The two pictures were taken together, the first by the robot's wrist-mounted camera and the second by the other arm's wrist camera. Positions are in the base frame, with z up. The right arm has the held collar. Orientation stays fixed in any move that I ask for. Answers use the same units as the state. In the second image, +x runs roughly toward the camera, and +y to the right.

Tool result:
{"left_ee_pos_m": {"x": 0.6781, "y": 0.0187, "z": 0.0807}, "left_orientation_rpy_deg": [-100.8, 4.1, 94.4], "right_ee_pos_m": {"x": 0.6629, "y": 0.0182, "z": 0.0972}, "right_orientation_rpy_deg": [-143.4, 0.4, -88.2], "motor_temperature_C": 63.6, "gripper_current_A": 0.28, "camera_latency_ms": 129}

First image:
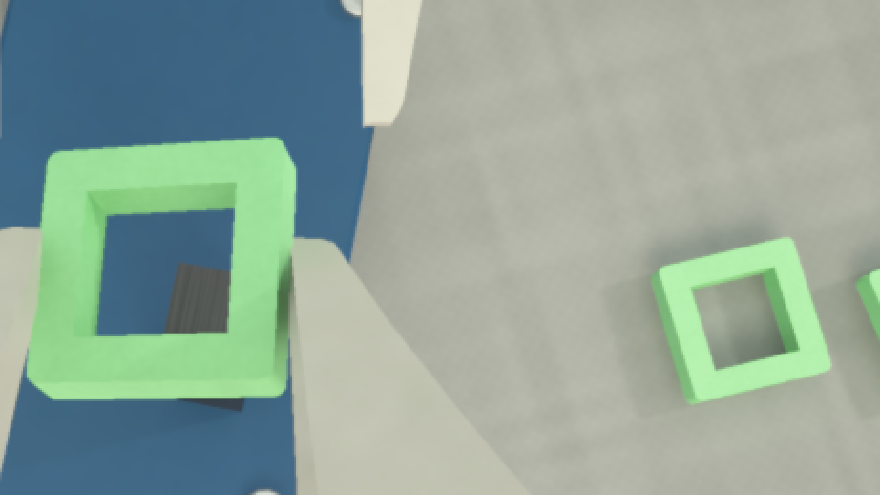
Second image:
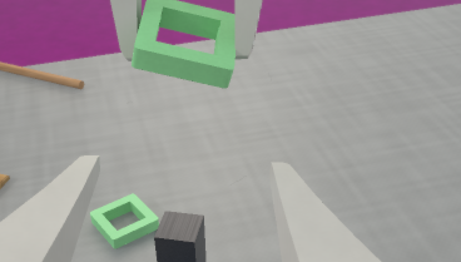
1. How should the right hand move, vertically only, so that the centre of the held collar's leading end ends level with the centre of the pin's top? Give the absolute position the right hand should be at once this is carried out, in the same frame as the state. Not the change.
{"x": 0.6629, "y": 0.0182, "z": 0.0525}
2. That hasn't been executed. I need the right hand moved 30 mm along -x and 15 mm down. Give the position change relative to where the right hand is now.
{"x": -0.0300, "y": 0.0000, "z": -0.0150}
